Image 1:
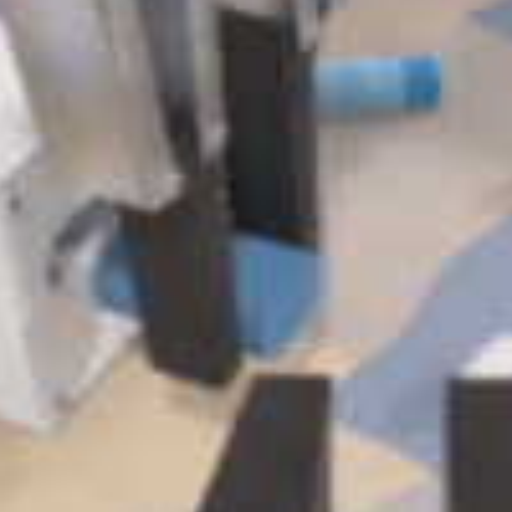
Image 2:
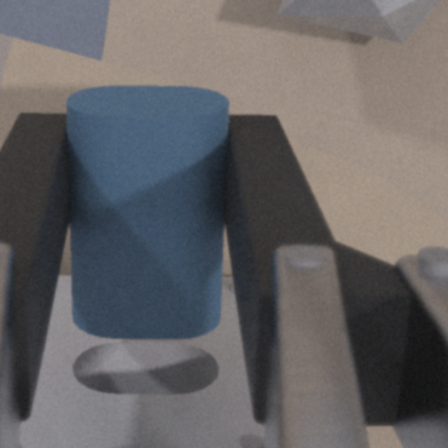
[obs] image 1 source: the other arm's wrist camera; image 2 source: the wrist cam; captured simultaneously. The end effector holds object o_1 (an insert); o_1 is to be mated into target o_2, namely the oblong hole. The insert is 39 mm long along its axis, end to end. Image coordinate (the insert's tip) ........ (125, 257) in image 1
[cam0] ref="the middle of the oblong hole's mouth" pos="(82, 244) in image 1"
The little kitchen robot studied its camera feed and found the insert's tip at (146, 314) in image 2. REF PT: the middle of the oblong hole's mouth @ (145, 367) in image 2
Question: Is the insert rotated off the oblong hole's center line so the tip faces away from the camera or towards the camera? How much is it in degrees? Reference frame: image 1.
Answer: 0°
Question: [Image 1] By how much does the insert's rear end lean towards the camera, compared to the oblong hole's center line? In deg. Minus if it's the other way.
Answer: 0
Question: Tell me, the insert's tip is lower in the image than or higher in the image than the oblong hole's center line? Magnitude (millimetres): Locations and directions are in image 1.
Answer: 0 mm
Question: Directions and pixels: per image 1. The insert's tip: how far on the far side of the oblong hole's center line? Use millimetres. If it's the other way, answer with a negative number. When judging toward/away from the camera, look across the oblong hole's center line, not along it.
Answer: 0
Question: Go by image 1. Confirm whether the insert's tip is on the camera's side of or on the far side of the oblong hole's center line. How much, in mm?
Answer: 0 mm
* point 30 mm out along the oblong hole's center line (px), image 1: (206, 281)
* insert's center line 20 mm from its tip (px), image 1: (209, 282)
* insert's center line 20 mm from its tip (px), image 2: (147, 209)
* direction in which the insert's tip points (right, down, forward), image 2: [0.00, 0.92, 0.39]
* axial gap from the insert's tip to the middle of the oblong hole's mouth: 11 mm
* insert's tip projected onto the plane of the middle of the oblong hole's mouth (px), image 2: (146, 367)
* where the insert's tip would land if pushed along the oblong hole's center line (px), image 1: (82, 244)
